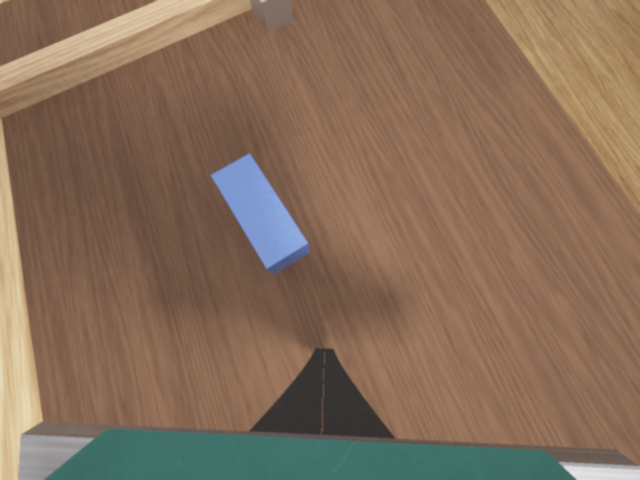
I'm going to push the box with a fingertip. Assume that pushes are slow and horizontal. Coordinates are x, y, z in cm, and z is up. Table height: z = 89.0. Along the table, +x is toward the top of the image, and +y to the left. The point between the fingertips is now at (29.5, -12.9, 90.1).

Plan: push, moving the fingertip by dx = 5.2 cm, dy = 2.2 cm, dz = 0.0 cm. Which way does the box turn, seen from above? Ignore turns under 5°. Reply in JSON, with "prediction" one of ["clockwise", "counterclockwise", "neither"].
{"prediction": "neither"}
